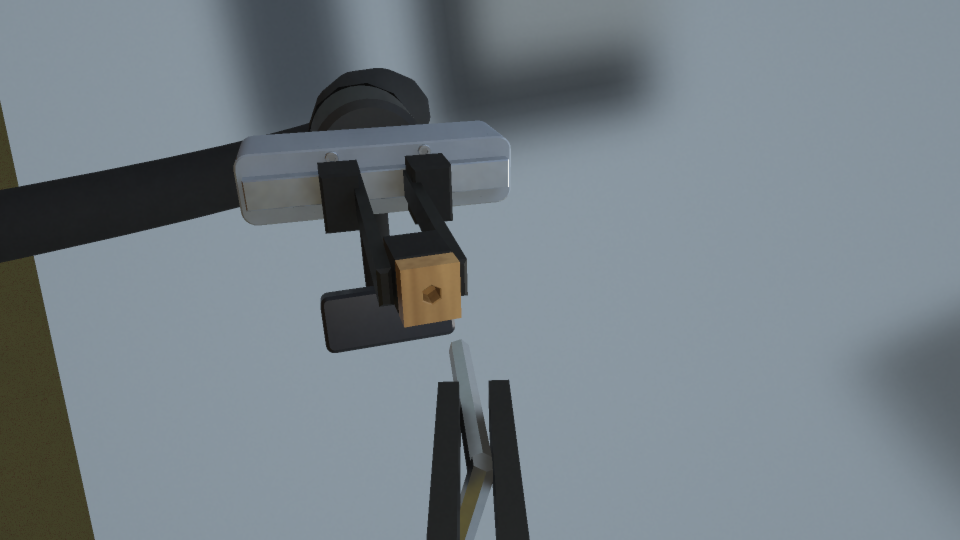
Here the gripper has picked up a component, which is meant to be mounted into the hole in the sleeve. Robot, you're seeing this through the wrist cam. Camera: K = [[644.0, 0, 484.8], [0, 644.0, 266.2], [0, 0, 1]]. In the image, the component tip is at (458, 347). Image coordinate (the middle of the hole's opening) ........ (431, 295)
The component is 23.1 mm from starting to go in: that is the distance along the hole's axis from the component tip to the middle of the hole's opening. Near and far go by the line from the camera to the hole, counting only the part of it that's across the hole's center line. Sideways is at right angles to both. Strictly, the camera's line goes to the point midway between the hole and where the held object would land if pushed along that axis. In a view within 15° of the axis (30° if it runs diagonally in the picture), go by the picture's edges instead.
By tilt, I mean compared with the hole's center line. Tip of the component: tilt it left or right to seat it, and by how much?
Left by 10.0°
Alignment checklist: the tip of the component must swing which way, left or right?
left
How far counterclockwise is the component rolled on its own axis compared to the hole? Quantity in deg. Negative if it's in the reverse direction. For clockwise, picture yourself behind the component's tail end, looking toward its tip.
-15.0
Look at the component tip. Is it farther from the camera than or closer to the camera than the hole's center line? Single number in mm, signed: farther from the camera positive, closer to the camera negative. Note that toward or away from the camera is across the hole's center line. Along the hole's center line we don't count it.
1.1
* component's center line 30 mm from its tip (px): (475, 442)
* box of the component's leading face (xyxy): [449, 338, 468, 355]
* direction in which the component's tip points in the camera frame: [-0.13, -0.41, 0.90]
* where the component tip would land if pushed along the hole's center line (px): (431, 299)
